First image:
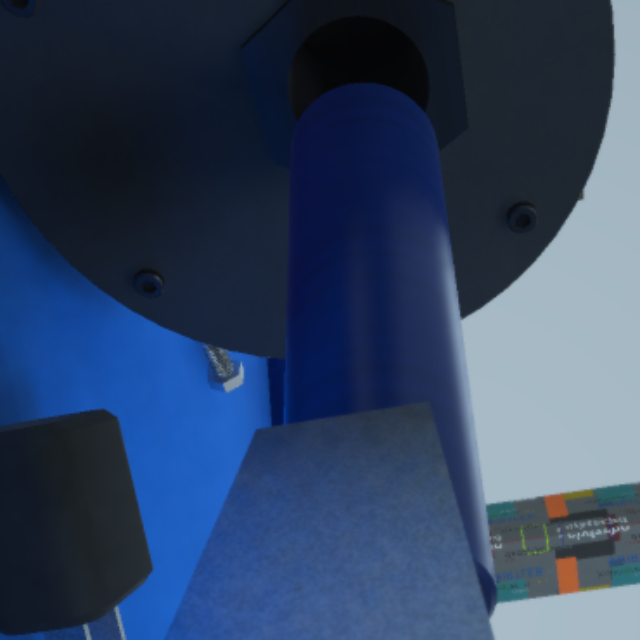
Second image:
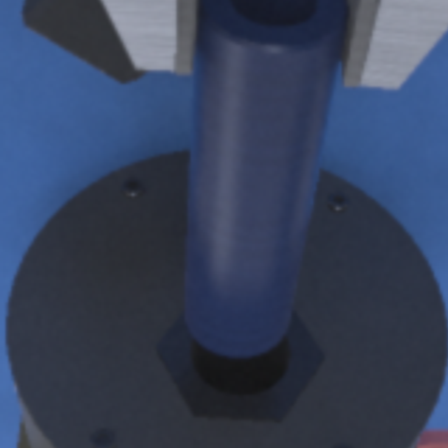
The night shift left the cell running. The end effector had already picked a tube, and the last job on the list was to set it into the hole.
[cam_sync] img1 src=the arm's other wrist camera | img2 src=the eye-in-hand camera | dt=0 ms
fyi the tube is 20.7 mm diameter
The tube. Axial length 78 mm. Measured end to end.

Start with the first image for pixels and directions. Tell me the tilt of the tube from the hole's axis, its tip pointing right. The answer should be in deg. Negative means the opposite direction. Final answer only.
0.0
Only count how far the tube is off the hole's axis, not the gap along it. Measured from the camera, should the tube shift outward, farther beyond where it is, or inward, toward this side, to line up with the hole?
Inward
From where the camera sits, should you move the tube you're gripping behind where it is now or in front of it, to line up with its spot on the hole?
In front
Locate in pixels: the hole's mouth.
(359, 90)
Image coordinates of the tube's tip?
(364, 156)
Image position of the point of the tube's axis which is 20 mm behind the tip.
(369, 242)
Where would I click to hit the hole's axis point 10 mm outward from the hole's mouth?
(360, 126)
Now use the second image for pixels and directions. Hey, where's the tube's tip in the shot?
(237, 311)
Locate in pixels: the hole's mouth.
(240, 351)
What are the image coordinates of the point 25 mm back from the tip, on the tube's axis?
(246, 233)
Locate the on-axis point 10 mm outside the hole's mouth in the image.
(243, 325)
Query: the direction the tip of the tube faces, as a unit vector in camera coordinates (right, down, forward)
[-0.07, 0.45, 0.89]
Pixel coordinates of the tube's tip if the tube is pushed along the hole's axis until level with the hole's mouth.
(232, 351)
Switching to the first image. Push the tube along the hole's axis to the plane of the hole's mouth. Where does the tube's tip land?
(361, 101)
